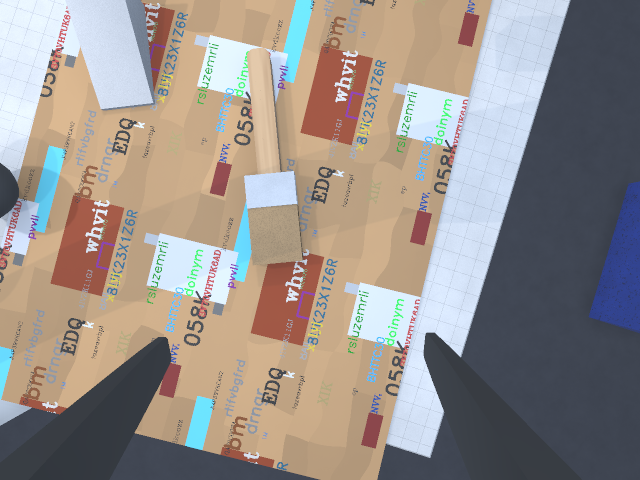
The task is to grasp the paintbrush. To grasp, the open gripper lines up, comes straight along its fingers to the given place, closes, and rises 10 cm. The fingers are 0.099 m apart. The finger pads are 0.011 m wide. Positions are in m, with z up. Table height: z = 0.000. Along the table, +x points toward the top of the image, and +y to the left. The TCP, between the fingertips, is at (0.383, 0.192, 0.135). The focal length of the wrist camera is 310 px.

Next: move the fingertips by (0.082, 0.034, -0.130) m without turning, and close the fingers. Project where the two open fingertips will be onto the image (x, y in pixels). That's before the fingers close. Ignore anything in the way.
(206, 192) and (328, 190)

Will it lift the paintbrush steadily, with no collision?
Yes.
